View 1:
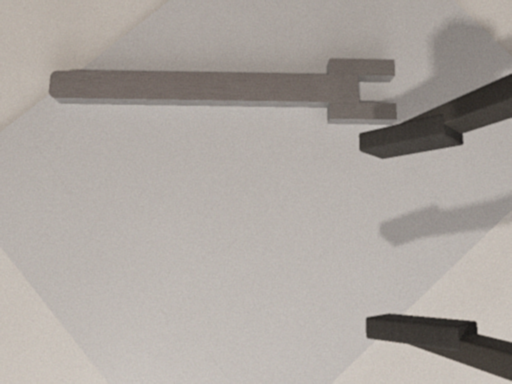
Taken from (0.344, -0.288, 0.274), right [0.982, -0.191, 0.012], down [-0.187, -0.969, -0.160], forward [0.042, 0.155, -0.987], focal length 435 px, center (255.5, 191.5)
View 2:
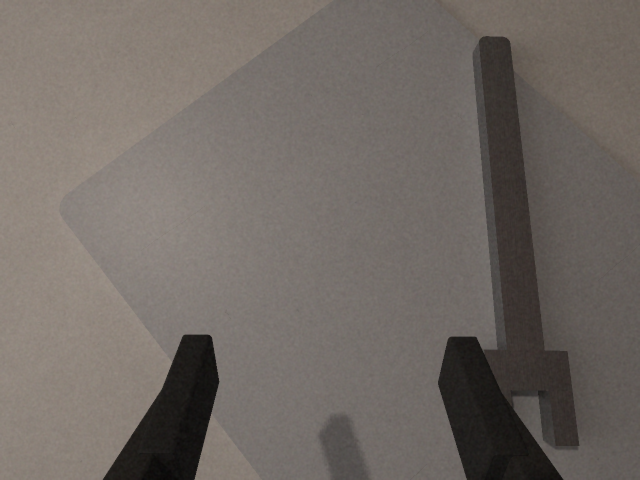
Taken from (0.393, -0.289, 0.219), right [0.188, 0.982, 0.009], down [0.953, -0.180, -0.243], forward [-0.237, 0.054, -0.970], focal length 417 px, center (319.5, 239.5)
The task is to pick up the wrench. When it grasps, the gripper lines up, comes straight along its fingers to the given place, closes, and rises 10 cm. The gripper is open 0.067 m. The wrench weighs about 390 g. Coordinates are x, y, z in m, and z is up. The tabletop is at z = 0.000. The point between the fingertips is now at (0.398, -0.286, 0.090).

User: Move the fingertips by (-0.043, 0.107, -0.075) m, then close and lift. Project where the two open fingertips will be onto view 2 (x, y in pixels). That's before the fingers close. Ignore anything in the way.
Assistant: (448, 226) and (579, 227)

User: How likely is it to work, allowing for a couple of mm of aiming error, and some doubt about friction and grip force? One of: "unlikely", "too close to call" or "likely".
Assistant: too close to call

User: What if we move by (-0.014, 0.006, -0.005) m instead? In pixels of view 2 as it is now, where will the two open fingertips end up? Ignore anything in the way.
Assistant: (233, 308) and (444, 310)

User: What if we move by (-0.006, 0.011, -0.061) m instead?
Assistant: (271, 335) and (422, 336)
